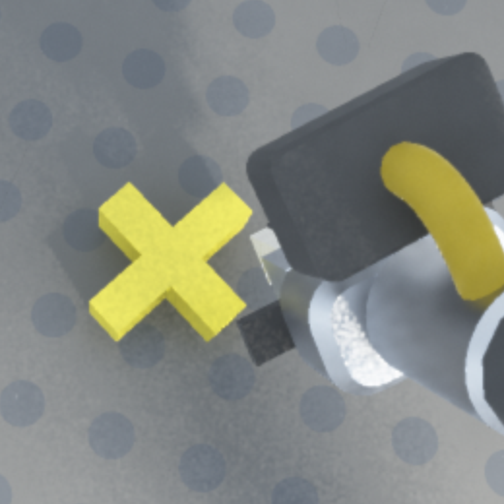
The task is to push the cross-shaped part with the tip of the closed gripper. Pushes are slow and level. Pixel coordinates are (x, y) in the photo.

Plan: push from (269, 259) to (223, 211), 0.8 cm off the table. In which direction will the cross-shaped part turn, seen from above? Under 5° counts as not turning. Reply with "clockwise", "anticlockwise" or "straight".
anticlockwise
